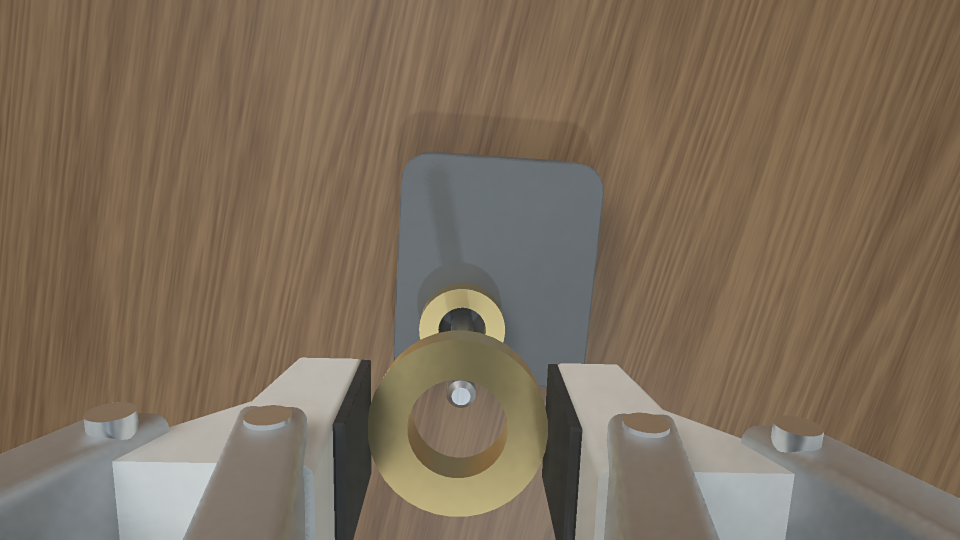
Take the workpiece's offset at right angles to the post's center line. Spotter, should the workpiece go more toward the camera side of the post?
No
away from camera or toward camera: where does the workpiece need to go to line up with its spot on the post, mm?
away from camera, 15.7 mm
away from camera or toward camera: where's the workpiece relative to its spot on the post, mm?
toward camera, 15.7 mm
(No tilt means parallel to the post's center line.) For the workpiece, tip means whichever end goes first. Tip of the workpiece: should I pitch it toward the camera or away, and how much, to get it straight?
Toward, 8°
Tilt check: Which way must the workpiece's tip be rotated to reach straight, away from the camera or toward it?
The tip must be rotated 8° toward the camera.
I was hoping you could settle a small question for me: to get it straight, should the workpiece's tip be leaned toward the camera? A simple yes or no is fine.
Yes
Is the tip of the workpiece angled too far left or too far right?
Too far right
